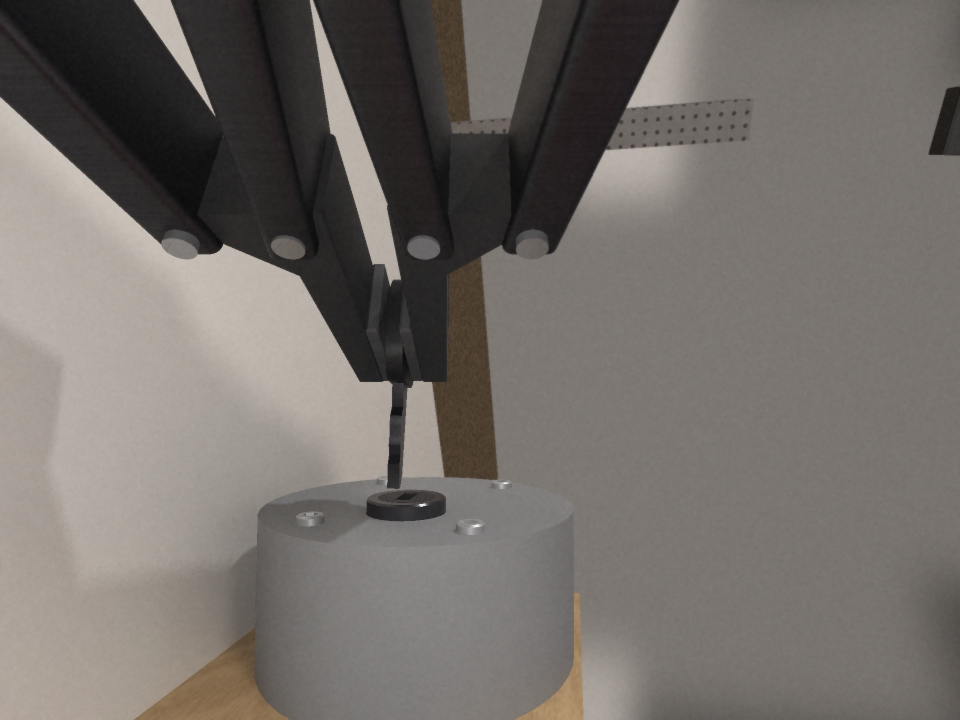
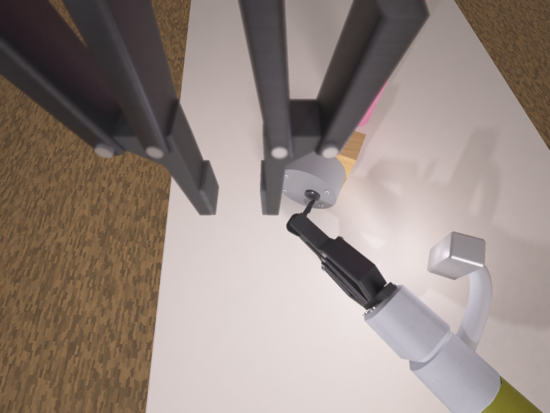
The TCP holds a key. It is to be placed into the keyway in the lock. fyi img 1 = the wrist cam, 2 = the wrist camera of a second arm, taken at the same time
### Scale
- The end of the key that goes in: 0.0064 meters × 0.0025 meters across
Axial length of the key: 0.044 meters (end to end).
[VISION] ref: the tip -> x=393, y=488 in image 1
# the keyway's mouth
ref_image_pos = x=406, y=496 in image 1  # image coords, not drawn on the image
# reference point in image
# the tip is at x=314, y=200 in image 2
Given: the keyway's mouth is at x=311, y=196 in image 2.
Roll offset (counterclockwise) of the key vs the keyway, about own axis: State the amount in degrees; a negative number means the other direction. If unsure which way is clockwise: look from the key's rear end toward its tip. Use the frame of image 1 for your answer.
10
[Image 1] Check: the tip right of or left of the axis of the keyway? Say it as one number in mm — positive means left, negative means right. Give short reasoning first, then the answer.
Tip at x=393, y=488, keyway at x=406, y=496
Gap along the axis ≈ 2.5 mm
Pushed straight in, it lands at x=393, y=500
Its miss has a component of 13.3 px left
Scale that way ≈ 4.71 px/mm
Offset = 13.3 / 4.71 = 2.8 mm
Answer: 2.8
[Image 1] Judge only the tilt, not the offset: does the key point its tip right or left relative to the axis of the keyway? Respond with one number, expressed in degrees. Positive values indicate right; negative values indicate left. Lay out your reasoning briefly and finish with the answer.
Tip at x=393, y=488
20 mm back along its center line: x=399, y=394
If it were straight, that would be at x=394, y=393
The difference has a component of 4.7 px right
At about 4.69 px/mm, that's 4.7 / 4.69 = 1.0 mm
Its rear end leans asin(1.0 / 20) = 3° that way, so its tip points left
Answer: -3
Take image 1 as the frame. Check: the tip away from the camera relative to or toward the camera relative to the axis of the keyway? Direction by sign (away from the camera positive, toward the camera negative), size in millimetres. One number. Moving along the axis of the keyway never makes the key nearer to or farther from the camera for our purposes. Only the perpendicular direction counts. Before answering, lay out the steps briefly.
Image 1: tip at x=393, y=488, keyway at x=406, y=496
Image 2: tip at x=314, y=200, keyway at x=311, y=196
Let g be the gap along the axis, d the offset away from image 1's camera, and s the offset to the right in image 1
s ≈ -2.8 mm
In image 1 it looks 1.8 mm out along the axis: 0.98 g + 0.2 d = 1.8
In image 2 it looks 4.2 mm across the axis (right is positive): -0.94 d - 0.35 s = 4.2
Solving: g = 2.5 mm, d = -3.4 mm
Answer: -3.4
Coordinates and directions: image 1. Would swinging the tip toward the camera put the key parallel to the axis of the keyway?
no
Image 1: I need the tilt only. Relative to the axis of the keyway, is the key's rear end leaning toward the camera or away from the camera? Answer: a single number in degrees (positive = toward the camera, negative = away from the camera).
-8
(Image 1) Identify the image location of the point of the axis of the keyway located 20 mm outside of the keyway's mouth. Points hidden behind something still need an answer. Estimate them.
x=407, y=404
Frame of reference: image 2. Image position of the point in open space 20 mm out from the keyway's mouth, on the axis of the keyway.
x=304, y=212
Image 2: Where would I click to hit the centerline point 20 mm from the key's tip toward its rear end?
x=305, y=214
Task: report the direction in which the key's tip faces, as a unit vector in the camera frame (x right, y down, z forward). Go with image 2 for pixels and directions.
[0.54, -0.76, 0.36]
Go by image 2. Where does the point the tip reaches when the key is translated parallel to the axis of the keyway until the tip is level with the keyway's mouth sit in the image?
x=315, y=198
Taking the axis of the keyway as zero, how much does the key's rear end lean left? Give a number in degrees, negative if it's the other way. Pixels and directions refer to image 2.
9
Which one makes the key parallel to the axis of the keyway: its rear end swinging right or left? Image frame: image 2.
right
